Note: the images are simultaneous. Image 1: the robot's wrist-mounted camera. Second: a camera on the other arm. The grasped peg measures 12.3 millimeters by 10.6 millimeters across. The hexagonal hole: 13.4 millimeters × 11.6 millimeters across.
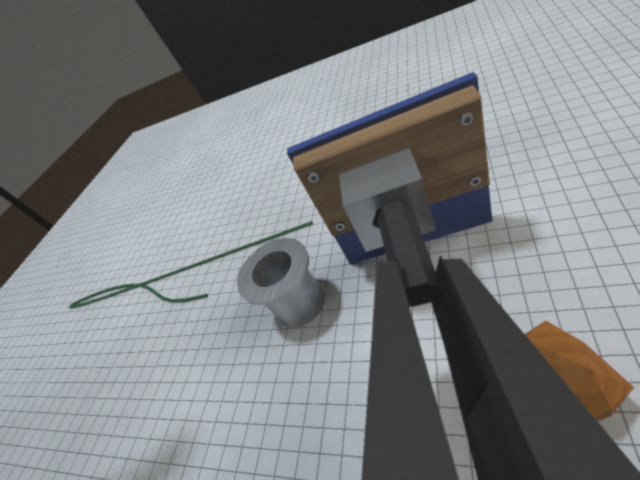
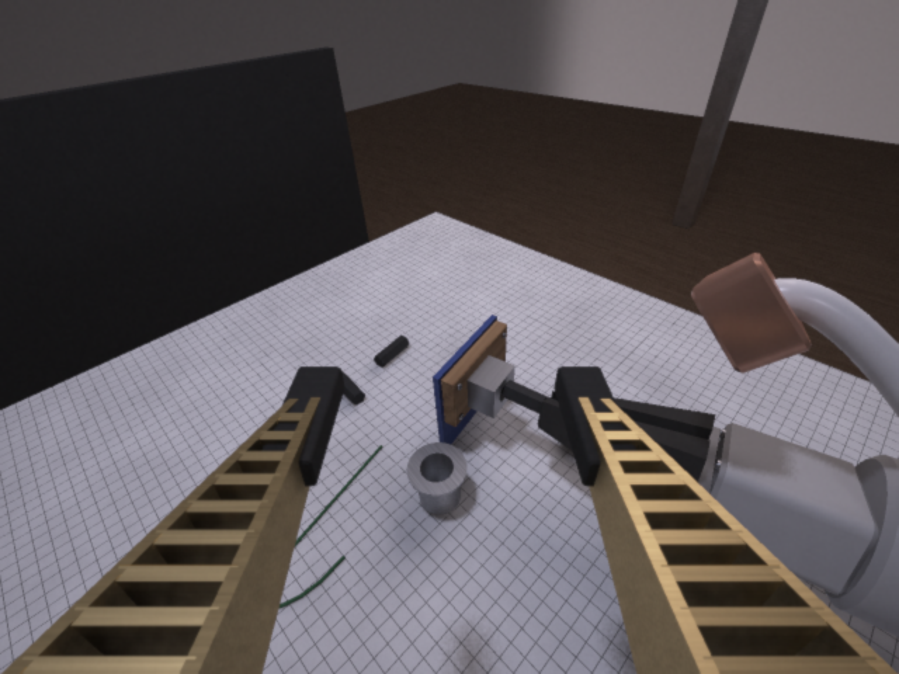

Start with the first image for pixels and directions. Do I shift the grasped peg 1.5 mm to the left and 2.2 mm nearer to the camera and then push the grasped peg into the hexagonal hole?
Not yet. That move goes the wrong way. Tilt the grasped peg's back end 3 degrees nearer to the camera, pivoting on its tip. Shift the grasped peg 1.5 mm to the left and 2.2 mm further from the camera. Then guide it straight in.
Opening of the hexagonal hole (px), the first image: [391, 218]
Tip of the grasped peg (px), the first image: [394, 213]
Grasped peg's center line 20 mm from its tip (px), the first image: [408, 259]
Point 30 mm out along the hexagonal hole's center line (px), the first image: [410, 289]
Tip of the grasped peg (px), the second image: [506, 388]
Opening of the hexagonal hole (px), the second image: [504, 392]
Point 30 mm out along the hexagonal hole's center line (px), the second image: [549, 411]
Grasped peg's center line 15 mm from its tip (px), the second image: [528, 398]
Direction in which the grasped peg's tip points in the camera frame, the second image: [-0.84, -0.36, 0.42]
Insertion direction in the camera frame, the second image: [-0.83, -0.33, 0.46]
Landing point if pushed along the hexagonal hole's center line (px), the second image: [505, 388]
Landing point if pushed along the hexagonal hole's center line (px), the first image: [394, 212]
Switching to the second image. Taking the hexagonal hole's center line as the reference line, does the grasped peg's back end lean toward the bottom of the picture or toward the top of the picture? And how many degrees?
1 degree down
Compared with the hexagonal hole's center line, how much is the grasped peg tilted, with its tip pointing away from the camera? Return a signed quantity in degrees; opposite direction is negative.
-3
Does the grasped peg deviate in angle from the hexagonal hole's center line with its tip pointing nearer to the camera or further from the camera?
Nearer
